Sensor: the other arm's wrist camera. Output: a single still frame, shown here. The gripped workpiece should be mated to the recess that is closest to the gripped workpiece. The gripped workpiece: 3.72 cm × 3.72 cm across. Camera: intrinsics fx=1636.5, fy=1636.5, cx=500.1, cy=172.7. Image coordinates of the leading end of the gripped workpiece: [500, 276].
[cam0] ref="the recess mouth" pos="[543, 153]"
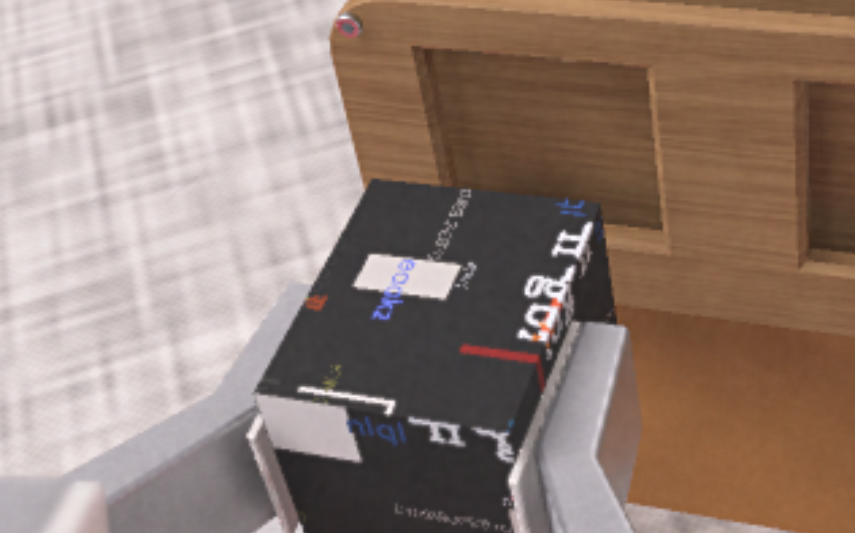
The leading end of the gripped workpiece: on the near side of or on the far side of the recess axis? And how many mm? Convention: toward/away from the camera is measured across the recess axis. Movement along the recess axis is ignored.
4.2 mm to the far side

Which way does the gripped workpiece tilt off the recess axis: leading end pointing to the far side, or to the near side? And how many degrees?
0°

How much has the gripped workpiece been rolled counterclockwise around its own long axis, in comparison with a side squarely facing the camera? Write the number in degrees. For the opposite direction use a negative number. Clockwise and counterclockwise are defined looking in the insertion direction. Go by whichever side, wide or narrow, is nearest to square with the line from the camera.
+25

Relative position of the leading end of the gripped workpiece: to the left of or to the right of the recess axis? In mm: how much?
1.9 mm right

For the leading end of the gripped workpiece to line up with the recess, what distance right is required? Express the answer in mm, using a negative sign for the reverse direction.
-1.9

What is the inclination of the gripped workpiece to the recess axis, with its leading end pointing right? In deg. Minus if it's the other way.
0
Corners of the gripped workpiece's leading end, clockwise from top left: [371, 178], [600, 202], [624, 371], [414, 341]
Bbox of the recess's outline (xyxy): [420, 53, 662, 248]
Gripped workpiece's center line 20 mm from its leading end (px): [460, 368]
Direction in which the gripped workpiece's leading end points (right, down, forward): [0.31, -0.65, 0.69]
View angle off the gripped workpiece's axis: 49°
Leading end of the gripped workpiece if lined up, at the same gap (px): [497, 256]
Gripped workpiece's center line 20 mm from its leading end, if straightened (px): [460, 368]
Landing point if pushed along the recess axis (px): [546, 173]
